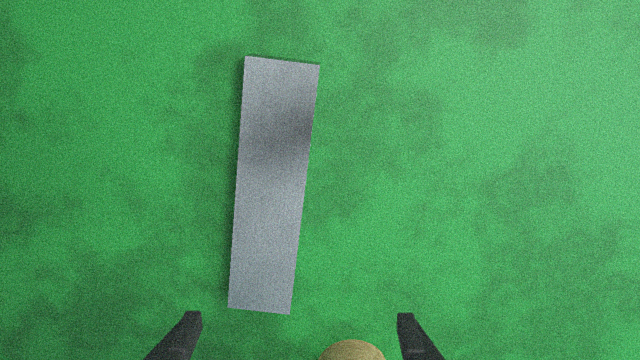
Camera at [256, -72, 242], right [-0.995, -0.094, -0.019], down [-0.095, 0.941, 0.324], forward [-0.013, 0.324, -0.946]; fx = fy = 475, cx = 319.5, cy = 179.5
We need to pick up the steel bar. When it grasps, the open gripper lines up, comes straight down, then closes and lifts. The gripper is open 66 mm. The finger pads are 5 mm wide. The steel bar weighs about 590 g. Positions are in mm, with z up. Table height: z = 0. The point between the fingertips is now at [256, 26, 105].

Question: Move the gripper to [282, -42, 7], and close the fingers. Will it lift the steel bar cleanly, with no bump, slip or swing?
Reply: No.

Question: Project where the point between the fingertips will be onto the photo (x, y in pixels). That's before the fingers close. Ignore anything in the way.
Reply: [268, 75]

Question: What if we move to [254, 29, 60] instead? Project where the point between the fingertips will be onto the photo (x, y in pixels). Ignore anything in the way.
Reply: [308, 262]

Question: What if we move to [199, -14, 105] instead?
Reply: [490, 228]

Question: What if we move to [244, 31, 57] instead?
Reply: [332, 266]

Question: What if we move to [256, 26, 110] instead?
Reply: [298, 330]

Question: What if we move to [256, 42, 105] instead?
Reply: [296, 359]

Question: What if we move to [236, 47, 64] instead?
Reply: [347, 307]

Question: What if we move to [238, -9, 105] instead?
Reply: [366, 230]
